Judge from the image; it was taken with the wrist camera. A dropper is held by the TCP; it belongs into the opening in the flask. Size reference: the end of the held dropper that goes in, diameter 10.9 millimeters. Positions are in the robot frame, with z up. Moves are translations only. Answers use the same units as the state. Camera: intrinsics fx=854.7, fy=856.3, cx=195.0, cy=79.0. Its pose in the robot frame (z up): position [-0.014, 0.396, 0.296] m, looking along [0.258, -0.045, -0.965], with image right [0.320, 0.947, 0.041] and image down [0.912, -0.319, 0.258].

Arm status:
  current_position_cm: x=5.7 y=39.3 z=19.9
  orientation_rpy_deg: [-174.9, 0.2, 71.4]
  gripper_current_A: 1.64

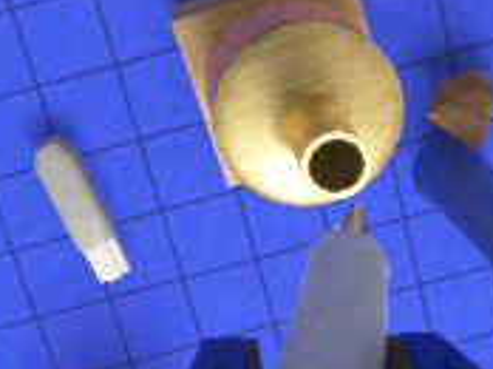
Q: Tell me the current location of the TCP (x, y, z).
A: x=5.7 y=39.3 z=19.9
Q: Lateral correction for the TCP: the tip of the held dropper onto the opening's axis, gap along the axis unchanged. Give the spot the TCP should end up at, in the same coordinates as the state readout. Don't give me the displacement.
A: x=5.5 y=39.3 z=19.9
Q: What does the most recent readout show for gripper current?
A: 1.64 A
